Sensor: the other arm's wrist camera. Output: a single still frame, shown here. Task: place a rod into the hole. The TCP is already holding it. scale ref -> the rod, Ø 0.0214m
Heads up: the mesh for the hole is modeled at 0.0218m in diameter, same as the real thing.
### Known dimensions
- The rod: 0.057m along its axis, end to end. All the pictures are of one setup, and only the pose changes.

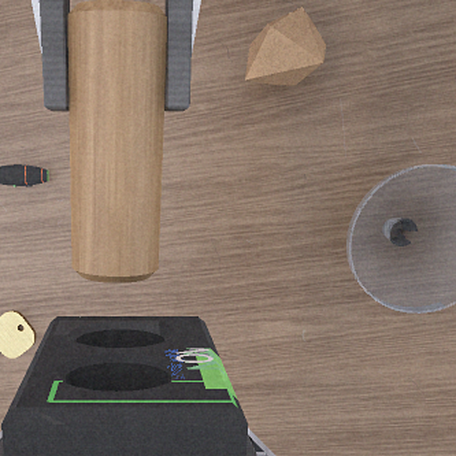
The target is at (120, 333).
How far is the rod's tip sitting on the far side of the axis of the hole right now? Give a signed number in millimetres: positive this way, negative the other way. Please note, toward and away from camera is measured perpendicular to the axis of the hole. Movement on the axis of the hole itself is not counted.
9.1
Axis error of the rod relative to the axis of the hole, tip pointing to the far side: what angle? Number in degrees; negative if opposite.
3

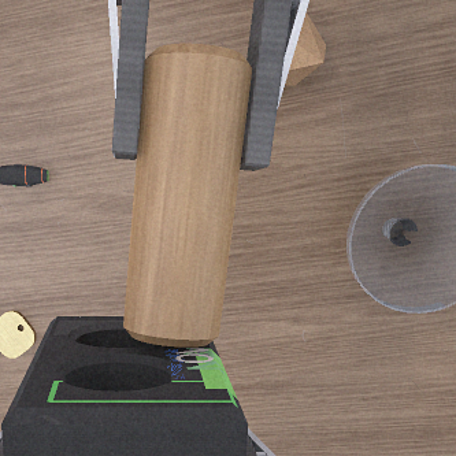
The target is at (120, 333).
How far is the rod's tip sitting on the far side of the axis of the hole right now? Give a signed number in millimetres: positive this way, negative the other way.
-12.4
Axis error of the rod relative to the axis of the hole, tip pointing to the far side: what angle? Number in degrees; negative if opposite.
-4

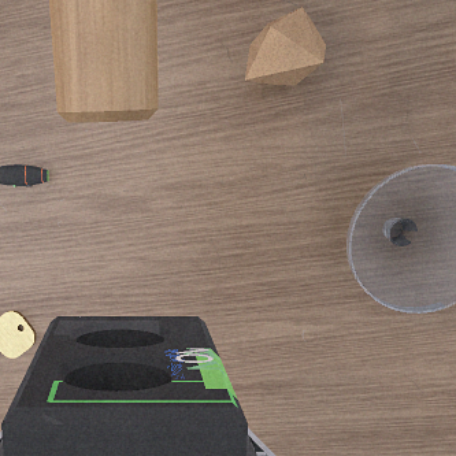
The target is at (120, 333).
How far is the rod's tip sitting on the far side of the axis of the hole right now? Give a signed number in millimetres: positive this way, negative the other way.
-2.4
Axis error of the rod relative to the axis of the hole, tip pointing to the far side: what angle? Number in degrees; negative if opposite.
4

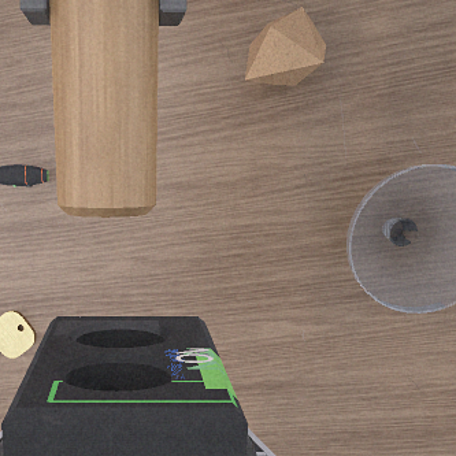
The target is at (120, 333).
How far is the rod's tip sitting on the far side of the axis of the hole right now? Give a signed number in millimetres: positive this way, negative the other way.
-6.3
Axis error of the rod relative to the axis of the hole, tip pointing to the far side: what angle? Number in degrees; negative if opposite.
0

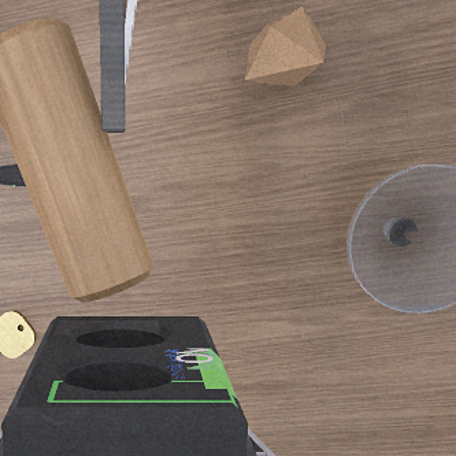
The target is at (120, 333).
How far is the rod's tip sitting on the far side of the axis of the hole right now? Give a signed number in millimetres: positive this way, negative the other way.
3.3
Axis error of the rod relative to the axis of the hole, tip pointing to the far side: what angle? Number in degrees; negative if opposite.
-2

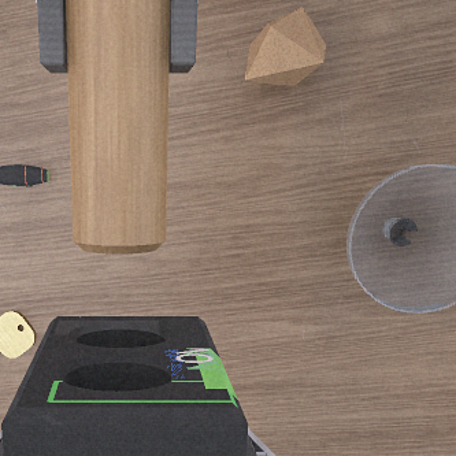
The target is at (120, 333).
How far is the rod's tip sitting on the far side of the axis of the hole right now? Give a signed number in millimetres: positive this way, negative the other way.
0.0
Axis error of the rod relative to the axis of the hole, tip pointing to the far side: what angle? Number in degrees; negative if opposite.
0

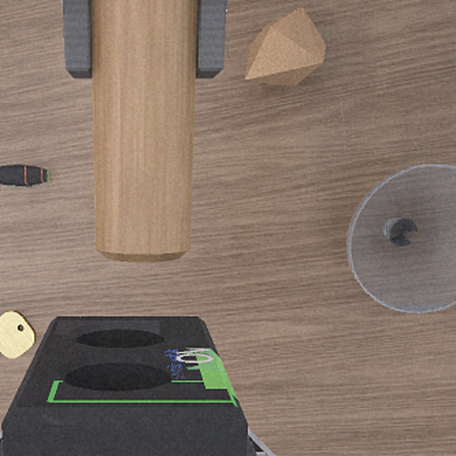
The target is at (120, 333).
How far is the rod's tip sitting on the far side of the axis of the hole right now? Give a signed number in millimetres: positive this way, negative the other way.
-3.2
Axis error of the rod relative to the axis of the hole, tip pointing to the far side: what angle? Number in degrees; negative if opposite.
0

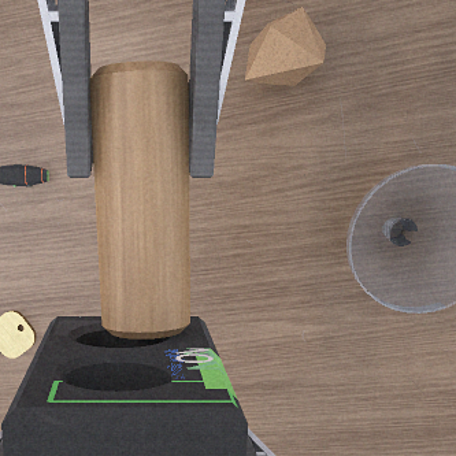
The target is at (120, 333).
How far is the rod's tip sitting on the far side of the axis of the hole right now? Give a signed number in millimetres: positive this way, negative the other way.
0.3
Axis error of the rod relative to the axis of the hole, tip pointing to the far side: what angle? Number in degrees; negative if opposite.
-2
